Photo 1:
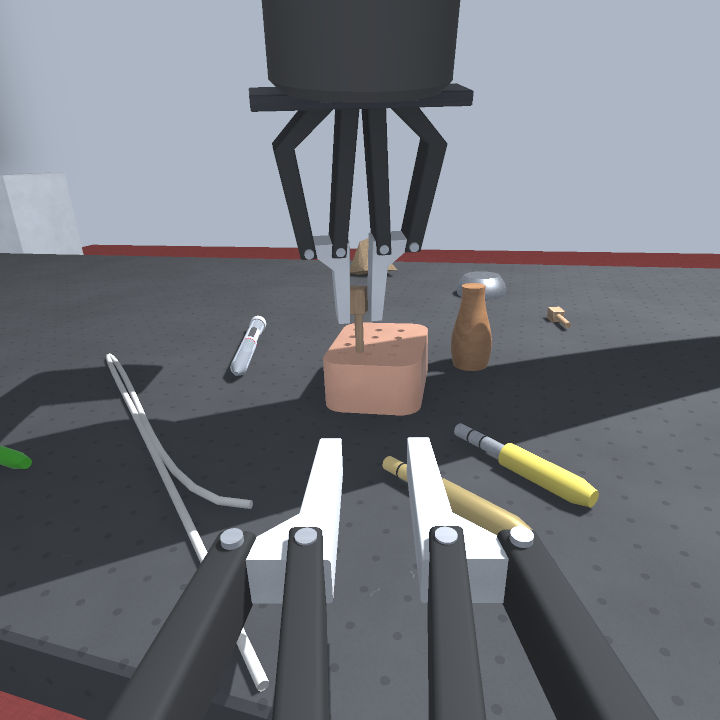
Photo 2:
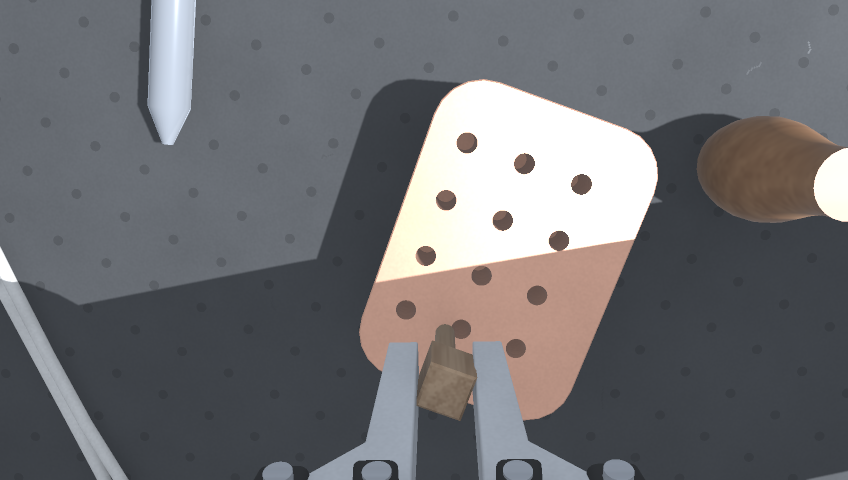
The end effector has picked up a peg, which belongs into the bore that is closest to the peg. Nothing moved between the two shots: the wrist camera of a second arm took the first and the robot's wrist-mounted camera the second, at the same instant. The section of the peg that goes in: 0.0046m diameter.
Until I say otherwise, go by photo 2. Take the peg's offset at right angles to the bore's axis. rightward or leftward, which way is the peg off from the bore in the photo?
leftward
